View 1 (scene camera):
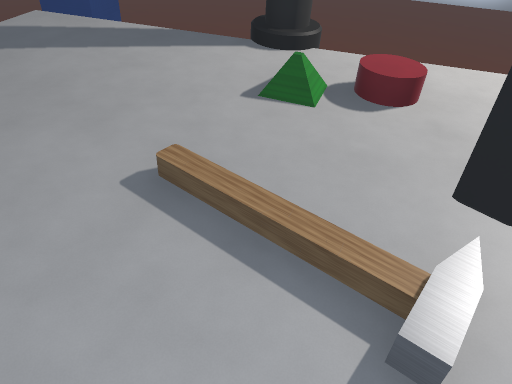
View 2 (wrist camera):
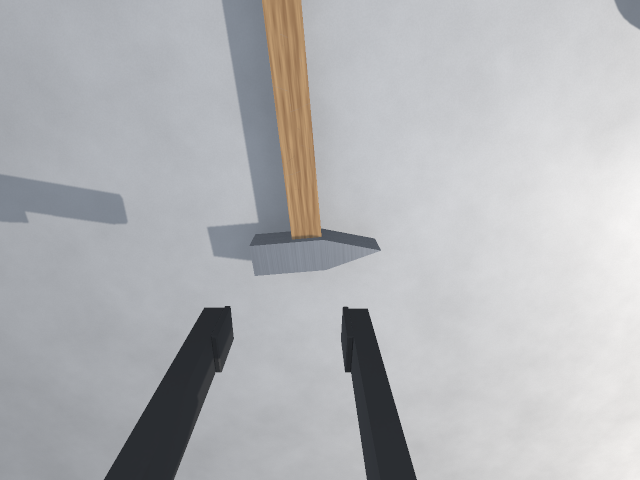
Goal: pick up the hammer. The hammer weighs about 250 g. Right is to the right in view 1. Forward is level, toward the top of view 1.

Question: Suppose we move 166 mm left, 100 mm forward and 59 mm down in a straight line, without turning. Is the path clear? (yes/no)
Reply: yes
